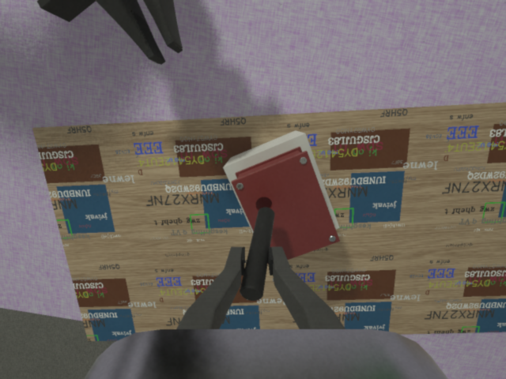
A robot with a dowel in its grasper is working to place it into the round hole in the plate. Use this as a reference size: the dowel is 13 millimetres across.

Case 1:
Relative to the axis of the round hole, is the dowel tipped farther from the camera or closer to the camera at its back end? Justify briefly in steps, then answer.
If it were straight, the dowel would be seen about 20° from end-on
It's seen about 39° from end-on
Its back end leans 39 - 20 = 19° farther from the camera, so its tip points closer to the camera
Final answer: farther
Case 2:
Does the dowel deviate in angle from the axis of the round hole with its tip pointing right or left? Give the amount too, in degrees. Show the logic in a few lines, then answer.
Tip at x=266, y=213
50 mm back along its center line: x=256, y=264
If it were straight, that would be at x=268, y=243
The difference has a component of 13.4 px left
At about 1.7 px/mm, that's 13.4 / 1.7 = 7.9 mm
Its back end leans asin(7.9 / 50) = 9° that way, so its tip points right
Final answer: 9° right
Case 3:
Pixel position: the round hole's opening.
x=263, y=204
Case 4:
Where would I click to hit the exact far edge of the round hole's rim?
x=264, y=212
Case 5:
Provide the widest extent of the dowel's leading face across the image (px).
14
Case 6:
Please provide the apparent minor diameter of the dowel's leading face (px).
11
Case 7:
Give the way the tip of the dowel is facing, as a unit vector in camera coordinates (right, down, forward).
[0.16, -0.55, 0.82]
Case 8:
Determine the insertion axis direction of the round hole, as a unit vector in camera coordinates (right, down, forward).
[0.02, -0.26, 0.97]
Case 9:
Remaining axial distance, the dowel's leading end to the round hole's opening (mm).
Can't tell exactly at this size: roughly 4 to 27 mm. A closer look would settle it.
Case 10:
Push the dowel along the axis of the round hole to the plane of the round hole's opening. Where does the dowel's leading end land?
x=265, y=205
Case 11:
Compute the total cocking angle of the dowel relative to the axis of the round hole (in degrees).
20
